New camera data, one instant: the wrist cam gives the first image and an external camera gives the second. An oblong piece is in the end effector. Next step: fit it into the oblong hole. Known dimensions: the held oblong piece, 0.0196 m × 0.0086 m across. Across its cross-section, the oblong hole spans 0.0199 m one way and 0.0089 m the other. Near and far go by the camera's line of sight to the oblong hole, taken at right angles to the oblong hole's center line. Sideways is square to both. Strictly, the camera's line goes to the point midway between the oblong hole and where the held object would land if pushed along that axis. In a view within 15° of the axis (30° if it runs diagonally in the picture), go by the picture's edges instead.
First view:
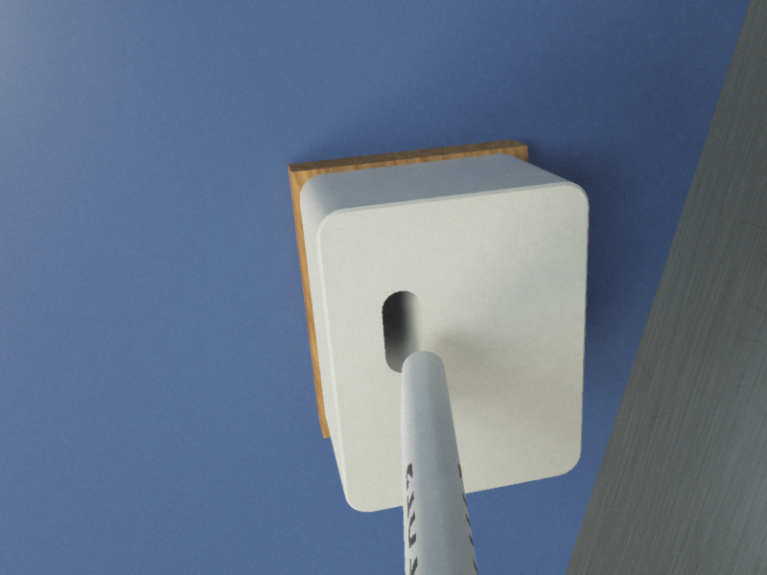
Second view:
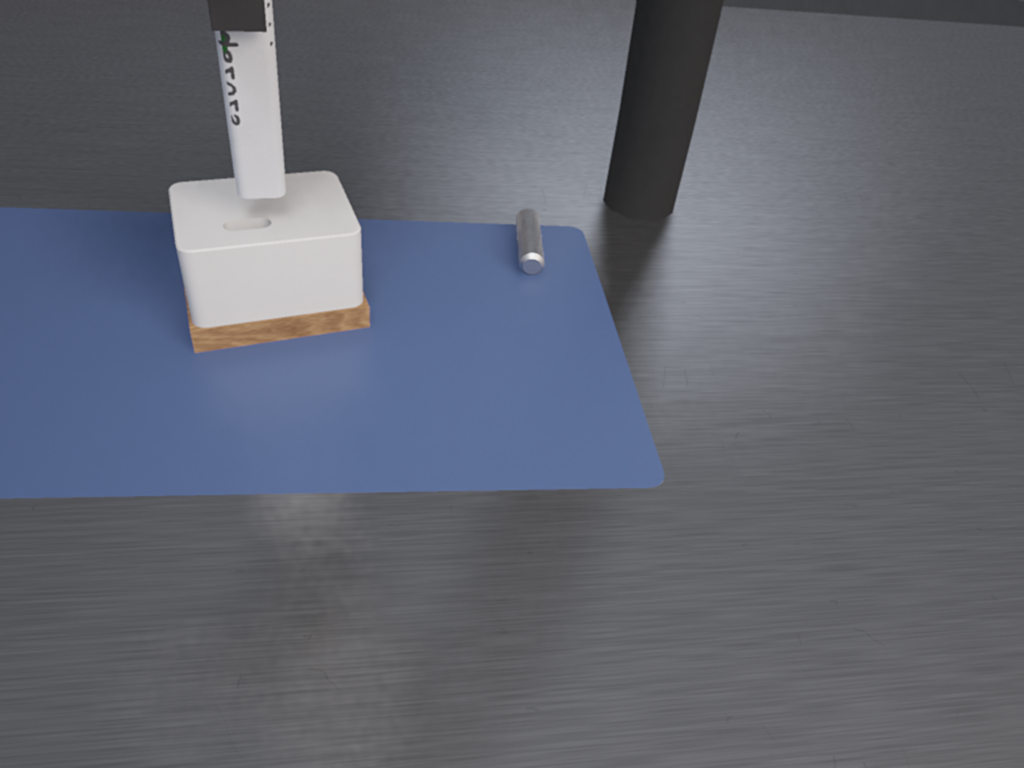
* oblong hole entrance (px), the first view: (403, 332)
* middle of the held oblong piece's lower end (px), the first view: (422, 393)
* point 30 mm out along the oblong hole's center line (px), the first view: (440, 398)
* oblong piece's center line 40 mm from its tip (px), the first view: (434, 524)
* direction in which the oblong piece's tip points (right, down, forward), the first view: [0.01, -0.35, 0.94]
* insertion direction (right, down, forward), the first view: [-0.20, -0.33, 0.92]
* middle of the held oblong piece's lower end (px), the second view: (261, 191)
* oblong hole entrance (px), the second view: (247, 224)
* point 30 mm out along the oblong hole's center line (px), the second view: (238, 158)
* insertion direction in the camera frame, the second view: [-0.10, 0.75, 0.66]
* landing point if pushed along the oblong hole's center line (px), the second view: (265, 222)
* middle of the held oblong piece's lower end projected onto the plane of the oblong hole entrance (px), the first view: (405, 362)

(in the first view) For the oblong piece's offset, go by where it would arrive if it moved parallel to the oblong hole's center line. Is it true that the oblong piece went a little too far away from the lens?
Yes

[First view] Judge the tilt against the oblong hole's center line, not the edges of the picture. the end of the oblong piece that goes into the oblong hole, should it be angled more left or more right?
left

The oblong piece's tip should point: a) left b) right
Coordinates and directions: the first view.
a

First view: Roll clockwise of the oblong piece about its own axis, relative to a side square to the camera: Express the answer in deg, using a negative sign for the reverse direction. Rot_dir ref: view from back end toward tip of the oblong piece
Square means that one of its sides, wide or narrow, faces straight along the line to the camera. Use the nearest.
7

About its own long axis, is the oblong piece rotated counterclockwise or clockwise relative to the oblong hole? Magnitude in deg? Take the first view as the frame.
clockwise, 5°

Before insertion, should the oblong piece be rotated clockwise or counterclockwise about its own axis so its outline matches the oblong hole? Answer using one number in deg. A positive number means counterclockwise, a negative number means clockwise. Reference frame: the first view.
5

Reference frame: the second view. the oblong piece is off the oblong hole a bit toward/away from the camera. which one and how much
away, 0.6 mm

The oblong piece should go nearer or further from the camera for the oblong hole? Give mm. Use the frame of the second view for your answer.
Nearer, 0.6 mm.
